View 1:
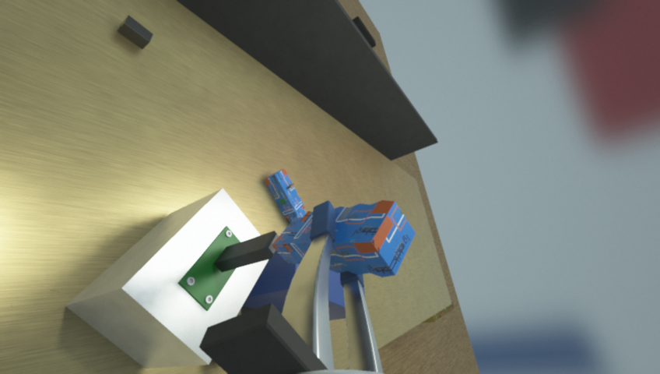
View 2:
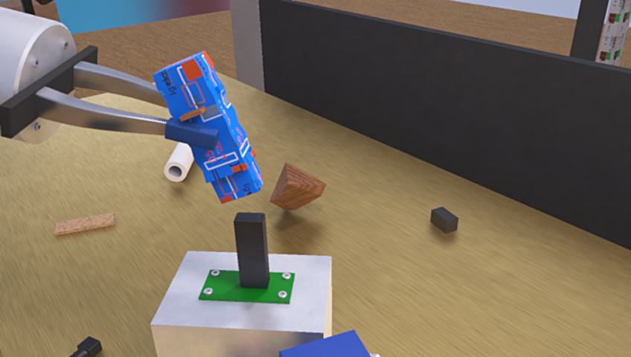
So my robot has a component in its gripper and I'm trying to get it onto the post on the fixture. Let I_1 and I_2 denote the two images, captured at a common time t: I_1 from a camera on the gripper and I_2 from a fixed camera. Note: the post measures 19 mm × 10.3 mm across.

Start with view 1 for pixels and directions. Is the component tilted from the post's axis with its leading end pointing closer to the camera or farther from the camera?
Farther

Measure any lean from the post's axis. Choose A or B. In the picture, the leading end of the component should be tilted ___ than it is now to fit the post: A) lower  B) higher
A

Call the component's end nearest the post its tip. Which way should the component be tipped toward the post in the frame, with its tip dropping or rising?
dropping

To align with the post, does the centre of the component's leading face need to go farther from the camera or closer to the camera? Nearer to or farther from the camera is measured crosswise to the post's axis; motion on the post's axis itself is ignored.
Farther
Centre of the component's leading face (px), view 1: [291, 240]
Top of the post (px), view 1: [275, 243]
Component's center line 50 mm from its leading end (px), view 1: [340, 238]
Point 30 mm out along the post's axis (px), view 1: [308, 233]
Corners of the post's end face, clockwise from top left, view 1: [276, 233], [281, 239], [273, 254], [268, 247]
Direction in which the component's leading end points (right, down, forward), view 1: [-0.65, 0.15, 0.74]
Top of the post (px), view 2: [249, 215]
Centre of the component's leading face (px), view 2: [243, 191]
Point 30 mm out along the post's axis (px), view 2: [245, 173]
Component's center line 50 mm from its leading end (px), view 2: [208, 121]
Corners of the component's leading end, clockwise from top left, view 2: [227, 192], [264, 179], [259, 191], [221, 204]
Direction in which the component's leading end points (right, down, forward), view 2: [0.37, 0.86, 0.35]
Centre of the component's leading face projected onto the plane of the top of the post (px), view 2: [245, 214]
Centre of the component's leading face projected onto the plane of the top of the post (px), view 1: [273, 245]

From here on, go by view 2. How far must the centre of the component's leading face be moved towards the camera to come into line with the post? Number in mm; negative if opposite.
1

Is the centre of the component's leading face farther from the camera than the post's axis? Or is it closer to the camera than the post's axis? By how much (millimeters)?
Farther, 1 mm

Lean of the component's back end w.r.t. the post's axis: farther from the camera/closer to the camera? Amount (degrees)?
Farther, 9°
